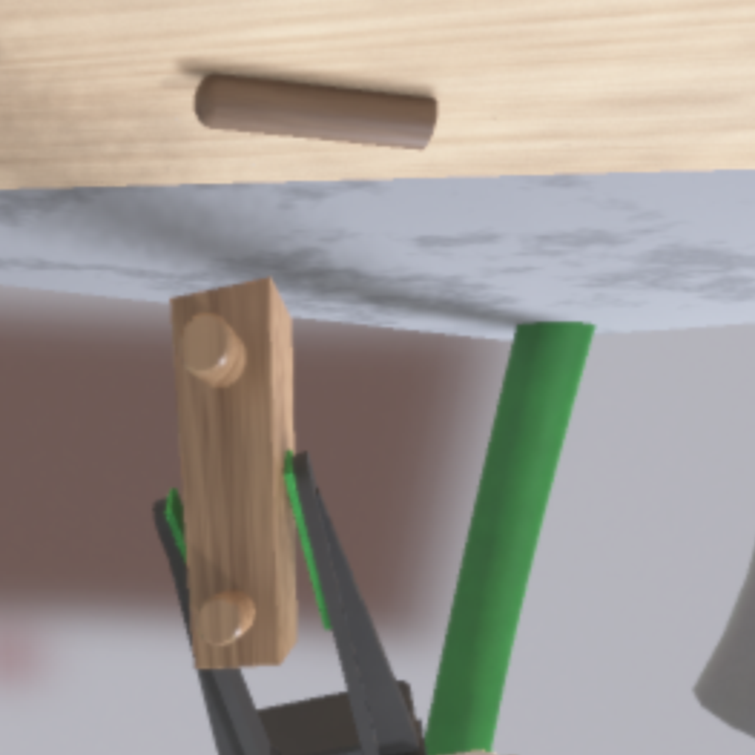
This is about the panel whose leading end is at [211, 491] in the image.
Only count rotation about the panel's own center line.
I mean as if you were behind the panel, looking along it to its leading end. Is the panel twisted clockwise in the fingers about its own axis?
No
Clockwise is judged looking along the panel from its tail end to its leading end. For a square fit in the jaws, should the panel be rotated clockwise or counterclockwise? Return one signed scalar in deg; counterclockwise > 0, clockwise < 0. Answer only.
-10.6
